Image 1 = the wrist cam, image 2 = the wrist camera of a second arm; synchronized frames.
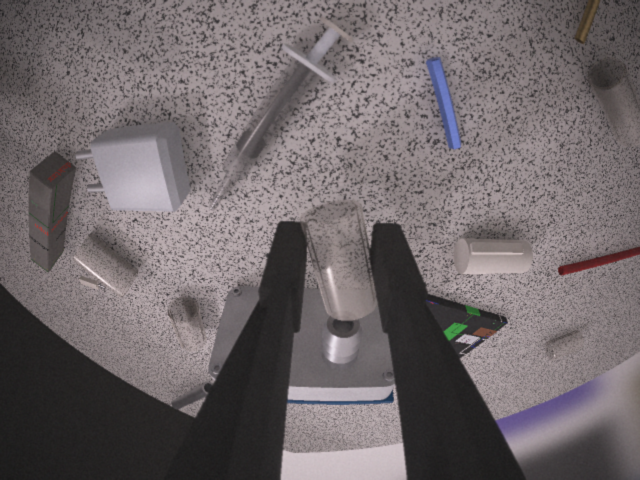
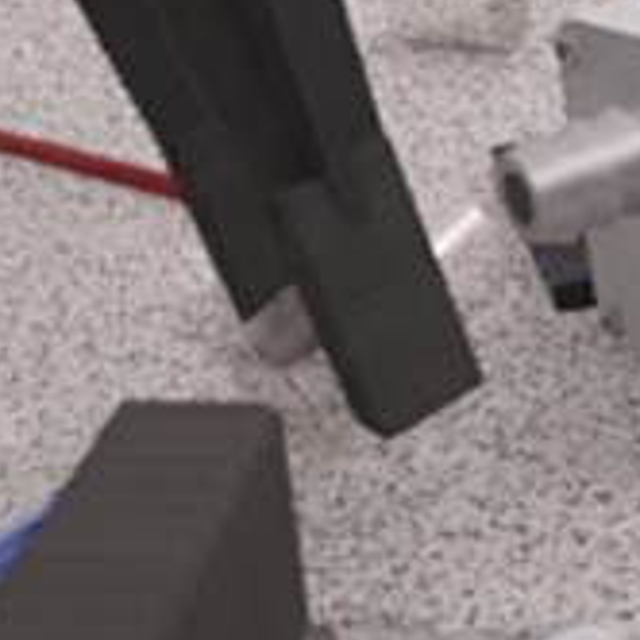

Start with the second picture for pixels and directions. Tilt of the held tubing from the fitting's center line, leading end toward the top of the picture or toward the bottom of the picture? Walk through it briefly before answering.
Leading end at [456, 236]
30 mm back along its center line: [326, 357]
If it were straight, that would be at [280, 300]
The difference has a component of 69.0 px toward the bottom of the picture
At about 6.94 px/mm, that's 69.0 / 6.94 = 9.9 mm
Its rear end leans asin(9.9 / 30) = 19° that way, so its leading end points toward the top of the picture
Final answer: Up
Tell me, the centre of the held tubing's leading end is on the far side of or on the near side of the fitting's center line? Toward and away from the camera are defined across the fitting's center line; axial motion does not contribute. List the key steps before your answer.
The second picture: leading end at [456, 236], fitting at [517, 199]
The first picture: leading end at [352, 303], fitting at [343, 324]
Let g be the gap along the axis, d the offset away from the second picture's camera, and s the offset downward in the second picture
s ≈ 2.2 mm
In the second picture it looks 10.8 mm out along the axis: 0.9 g + 0.44 d = 10.8
In the first picture it looks 2.5 mm across the axis (right is positive): 0.88 d - 0.48 s = 2.5
Solving: g = 10.0 mm, d = 4.0 mm
Final answer: Far side
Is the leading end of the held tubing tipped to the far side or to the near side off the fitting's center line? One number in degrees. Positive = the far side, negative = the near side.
8
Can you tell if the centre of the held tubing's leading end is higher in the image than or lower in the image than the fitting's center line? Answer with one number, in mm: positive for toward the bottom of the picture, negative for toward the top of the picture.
2.2
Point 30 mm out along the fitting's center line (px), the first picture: [348, 276]
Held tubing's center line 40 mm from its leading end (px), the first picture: [330, 211]
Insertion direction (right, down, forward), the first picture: [0.00, 0.76, 0.65]
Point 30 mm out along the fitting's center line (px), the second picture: [344, 260]
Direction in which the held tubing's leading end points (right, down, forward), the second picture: [0.56, -0.67, 0.49]
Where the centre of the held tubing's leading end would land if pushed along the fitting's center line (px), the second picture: [512, 217]
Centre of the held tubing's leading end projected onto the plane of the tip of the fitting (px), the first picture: [350, 317]
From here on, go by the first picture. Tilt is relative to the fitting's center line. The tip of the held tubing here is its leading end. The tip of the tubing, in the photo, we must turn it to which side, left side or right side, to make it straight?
left
